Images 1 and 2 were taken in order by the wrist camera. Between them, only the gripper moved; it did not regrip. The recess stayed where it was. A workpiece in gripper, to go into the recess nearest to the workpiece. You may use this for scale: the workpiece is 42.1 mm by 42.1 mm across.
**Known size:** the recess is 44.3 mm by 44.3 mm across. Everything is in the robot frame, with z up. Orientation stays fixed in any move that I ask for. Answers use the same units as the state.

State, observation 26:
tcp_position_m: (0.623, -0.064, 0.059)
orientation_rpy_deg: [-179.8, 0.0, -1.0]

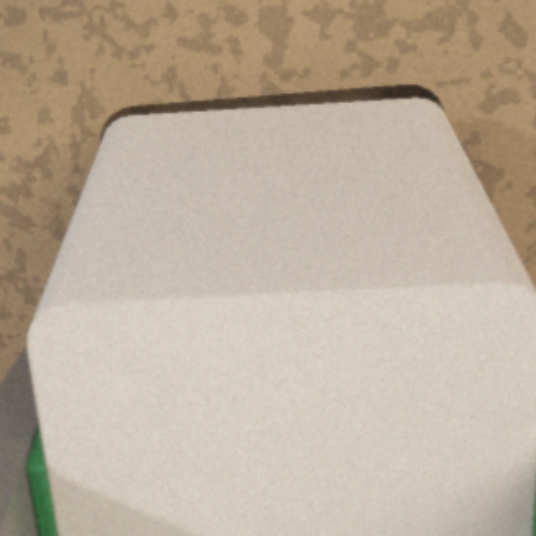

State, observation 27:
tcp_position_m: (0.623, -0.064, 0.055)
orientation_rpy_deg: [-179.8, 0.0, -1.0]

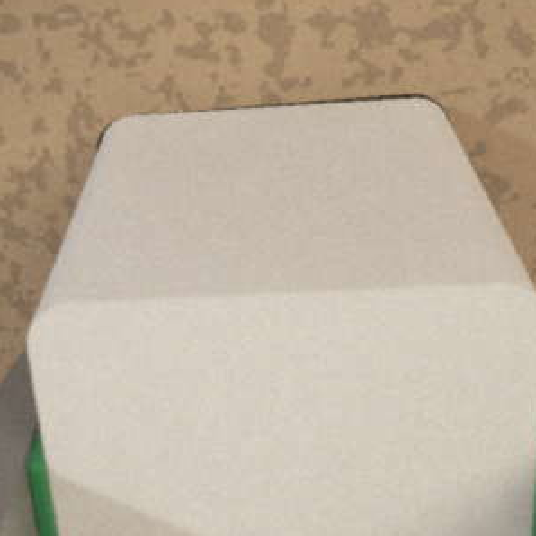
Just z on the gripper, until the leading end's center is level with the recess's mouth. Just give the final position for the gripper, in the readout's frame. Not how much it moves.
(0.623, -0.064, 0.052)
